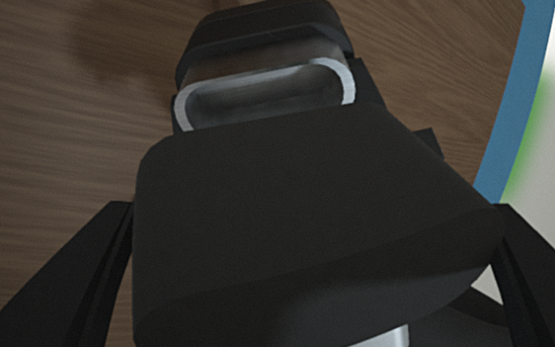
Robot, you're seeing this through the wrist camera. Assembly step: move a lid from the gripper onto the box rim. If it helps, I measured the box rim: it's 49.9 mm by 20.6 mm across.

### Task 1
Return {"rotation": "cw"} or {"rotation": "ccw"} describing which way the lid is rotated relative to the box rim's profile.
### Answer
{"rotation": "cw"}

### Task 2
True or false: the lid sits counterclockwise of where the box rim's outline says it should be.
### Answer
False.

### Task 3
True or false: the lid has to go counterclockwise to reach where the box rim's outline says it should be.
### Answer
True.

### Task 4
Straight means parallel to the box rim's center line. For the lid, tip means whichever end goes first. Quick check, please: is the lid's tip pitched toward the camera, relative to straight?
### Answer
No

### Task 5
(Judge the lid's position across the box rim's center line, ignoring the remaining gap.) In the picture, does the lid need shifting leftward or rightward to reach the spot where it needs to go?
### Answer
It needs shifting leftward.

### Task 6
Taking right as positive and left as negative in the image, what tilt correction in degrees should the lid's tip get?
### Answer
14°

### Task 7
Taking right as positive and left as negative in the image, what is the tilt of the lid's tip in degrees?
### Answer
-14°

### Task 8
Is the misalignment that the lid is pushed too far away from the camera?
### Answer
No

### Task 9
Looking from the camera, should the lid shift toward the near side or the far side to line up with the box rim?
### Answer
Far side

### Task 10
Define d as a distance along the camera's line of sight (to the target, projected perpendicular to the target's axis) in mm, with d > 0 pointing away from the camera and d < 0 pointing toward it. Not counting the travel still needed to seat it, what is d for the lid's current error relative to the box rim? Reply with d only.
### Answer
-4.8
